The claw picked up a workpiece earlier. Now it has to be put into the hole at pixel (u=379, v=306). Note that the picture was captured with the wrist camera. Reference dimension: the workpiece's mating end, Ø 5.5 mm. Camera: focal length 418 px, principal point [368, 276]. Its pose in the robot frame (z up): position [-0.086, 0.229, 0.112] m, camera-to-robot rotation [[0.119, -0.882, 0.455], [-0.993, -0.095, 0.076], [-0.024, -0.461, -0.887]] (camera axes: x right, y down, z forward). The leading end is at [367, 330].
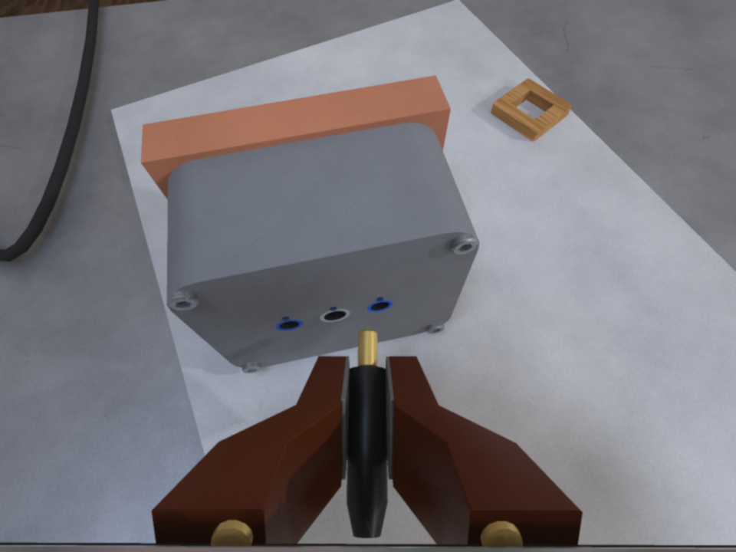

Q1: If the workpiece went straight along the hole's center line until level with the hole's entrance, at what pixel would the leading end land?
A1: [360, 298]
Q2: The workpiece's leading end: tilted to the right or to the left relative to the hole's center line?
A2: right
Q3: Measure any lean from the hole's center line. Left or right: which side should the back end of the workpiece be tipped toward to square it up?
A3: Right
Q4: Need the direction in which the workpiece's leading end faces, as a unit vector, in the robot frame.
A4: [0.99, 0.11, 0.07]
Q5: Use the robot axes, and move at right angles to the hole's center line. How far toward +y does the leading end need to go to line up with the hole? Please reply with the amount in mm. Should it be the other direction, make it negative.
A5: -6
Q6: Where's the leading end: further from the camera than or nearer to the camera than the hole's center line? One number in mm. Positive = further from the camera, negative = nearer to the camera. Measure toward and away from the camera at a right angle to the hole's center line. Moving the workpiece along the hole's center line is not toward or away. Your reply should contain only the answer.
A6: -9
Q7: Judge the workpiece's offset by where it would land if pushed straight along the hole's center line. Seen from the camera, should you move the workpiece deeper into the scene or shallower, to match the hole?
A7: Deeper
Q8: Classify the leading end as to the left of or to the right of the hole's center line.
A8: left
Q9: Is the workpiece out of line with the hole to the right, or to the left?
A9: left
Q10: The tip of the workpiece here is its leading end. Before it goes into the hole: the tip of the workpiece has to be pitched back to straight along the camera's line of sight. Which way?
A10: Away from the lens
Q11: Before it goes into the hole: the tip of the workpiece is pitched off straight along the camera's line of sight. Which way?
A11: Toward the lens
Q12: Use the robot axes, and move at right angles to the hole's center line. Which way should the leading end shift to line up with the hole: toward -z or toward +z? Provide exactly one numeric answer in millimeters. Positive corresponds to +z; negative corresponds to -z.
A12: -8
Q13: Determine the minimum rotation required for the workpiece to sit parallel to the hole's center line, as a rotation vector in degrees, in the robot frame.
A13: [-1, 4, 12]
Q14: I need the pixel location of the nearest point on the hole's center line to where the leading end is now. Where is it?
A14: [387, 336]
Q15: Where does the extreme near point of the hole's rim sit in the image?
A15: [379, 302]
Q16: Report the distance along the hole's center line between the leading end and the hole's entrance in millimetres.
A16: 10 mm
